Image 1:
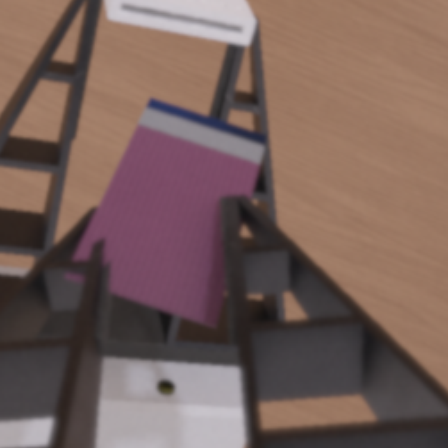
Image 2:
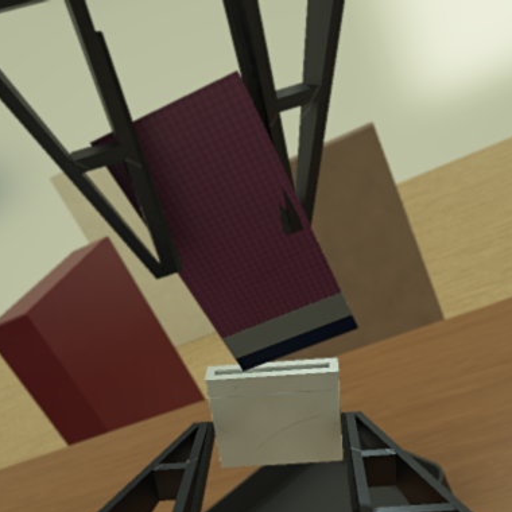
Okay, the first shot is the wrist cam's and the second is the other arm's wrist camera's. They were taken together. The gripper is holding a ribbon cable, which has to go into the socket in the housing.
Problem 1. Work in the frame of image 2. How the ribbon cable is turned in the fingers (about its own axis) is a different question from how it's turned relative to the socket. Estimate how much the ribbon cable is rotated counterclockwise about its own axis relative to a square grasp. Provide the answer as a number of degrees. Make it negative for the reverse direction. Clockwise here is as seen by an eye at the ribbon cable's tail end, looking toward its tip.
-18
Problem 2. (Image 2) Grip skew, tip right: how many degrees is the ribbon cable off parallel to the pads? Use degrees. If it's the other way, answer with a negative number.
14
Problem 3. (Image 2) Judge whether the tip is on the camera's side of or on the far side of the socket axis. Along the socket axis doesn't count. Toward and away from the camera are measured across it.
camera's side
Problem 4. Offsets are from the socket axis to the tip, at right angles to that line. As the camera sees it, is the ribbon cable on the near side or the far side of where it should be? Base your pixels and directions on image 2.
the near side
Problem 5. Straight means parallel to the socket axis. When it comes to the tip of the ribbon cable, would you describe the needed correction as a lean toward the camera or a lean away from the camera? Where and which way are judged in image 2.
Toward
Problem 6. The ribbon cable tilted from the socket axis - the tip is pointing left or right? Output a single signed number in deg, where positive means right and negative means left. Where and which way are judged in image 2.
20
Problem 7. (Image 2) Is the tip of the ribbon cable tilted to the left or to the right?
The tip is tilted to the right.
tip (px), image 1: (208, 117)
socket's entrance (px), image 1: (183, 19)
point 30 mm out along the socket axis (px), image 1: (205, 81)
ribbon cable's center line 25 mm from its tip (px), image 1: (181, 189)
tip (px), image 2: (299, 349)
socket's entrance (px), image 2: (271, 368)
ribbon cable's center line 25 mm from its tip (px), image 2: (246, 256)
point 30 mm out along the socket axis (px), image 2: (258, 251)
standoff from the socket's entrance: 14 mm
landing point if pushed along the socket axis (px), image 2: (304, 403)
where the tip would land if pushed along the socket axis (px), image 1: (198, 88)
